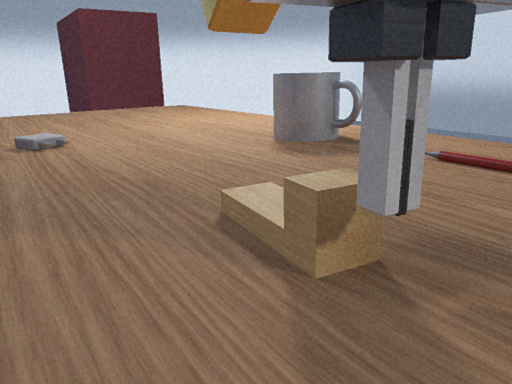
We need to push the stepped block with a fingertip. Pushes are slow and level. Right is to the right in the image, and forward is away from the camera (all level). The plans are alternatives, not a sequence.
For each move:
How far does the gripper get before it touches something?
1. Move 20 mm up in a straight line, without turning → All the way
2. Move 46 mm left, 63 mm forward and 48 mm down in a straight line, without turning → About 15 mm
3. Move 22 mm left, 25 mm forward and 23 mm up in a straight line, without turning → All the way
